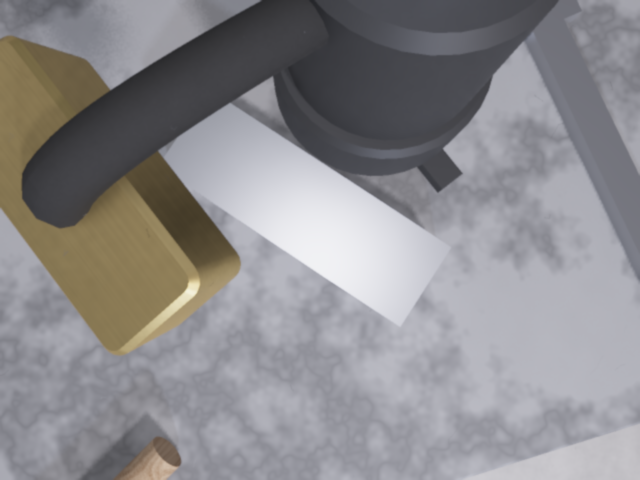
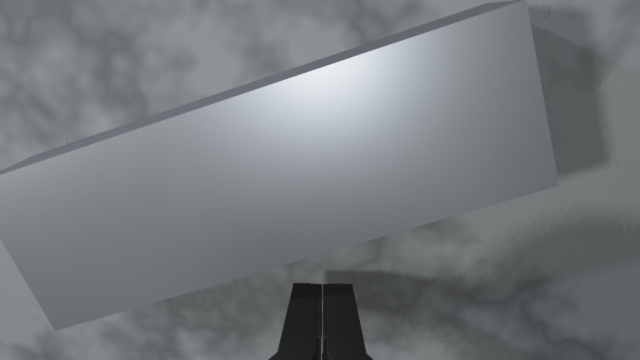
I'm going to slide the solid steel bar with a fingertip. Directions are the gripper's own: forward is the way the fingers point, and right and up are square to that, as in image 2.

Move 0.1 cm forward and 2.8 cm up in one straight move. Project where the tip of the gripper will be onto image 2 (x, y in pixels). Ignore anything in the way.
[323, 217]

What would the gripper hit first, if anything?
The solid steel bar

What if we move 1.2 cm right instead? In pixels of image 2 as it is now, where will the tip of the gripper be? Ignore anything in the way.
[360, 301]

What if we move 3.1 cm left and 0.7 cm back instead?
[215, 313]

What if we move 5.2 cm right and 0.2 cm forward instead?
[489, 299]

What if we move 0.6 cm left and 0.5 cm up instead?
[303, 287]
